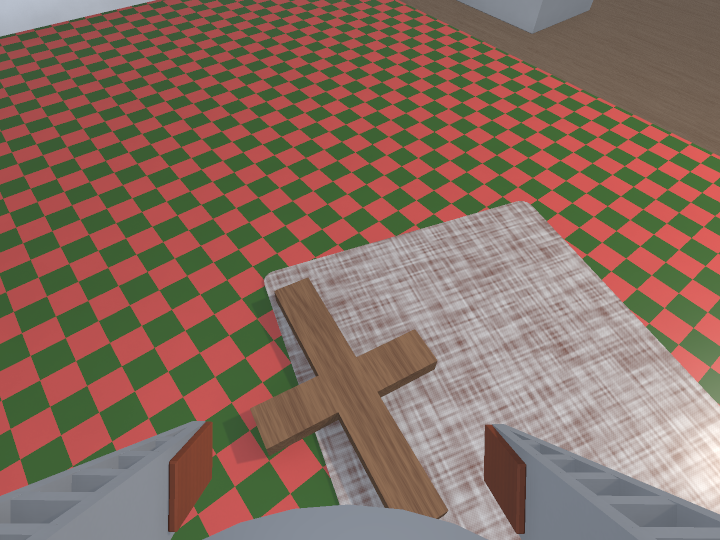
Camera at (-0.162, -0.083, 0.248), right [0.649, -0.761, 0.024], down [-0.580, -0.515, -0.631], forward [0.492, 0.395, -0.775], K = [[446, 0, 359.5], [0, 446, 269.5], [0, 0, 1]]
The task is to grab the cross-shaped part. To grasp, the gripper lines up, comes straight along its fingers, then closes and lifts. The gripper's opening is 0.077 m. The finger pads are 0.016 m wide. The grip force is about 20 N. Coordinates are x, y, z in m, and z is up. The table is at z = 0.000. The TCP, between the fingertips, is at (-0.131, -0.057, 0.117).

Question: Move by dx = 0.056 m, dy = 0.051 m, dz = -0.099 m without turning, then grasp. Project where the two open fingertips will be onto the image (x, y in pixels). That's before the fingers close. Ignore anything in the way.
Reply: (277, 366) and (414, 368)

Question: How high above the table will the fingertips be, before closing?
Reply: 0.019 m

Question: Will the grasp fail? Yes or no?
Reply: Yes

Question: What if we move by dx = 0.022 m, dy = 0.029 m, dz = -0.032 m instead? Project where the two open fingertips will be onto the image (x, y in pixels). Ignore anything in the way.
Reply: (230, 381) and (428, 384)

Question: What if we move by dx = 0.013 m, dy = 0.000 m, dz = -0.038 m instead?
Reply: (265, 455) and (476, 457)
